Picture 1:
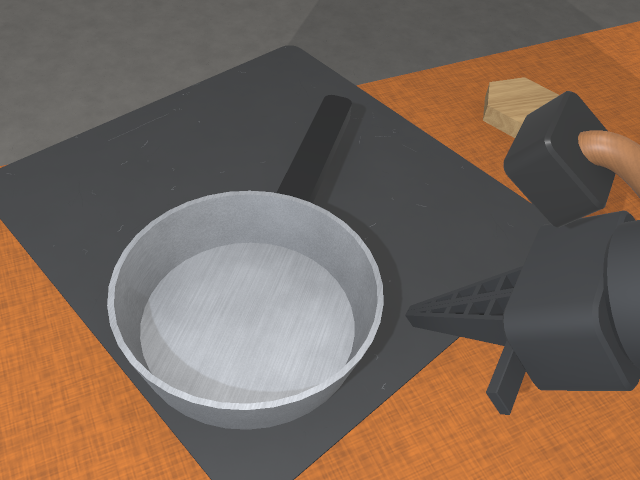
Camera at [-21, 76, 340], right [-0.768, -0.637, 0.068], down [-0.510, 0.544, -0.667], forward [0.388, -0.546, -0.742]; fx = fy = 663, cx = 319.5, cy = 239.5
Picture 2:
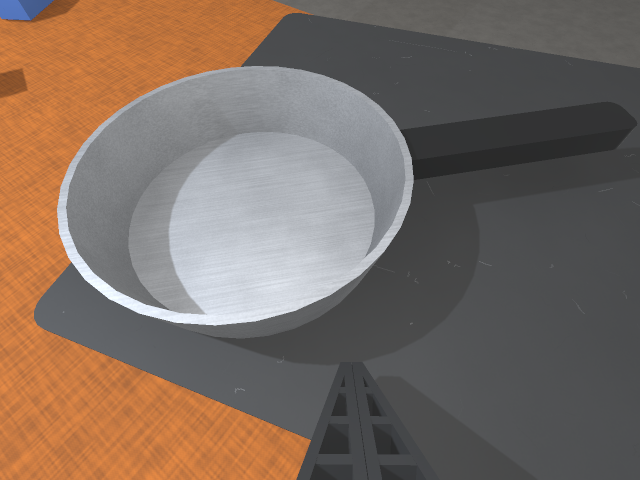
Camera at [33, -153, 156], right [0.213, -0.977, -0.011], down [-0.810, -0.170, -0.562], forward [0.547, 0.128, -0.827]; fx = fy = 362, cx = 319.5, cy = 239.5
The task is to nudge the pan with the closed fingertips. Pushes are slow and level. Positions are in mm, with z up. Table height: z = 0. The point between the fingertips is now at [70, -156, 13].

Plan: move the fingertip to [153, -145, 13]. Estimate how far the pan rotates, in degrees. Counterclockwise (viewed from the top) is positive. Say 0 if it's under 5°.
27

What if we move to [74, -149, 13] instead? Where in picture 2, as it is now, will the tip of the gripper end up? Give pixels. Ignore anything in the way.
[337, 357]
